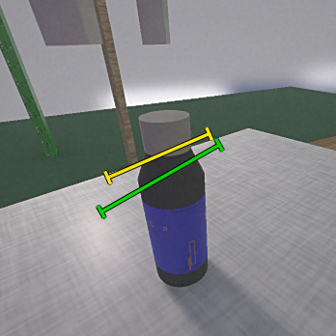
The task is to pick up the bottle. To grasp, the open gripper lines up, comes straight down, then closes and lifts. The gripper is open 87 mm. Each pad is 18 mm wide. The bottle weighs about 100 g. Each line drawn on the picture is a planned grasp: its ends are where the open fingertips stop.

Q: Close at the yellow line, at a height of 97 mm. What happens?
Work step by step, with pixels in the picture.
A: Open fingertips: (107, 177) and (209, 133)
Way in: clear.
The fingers overlap it by 24 mm from their tips.
Width at the pads: 31 mm
Once gripped, the pads press on it about 15° from head-on.
Weight: about 100 g
Center of mass: (176, 214), 6 mm horizontally from the middle of where it's gripped
The pads can hold that.
Answer: It's held firmly, and lifts cleanly.
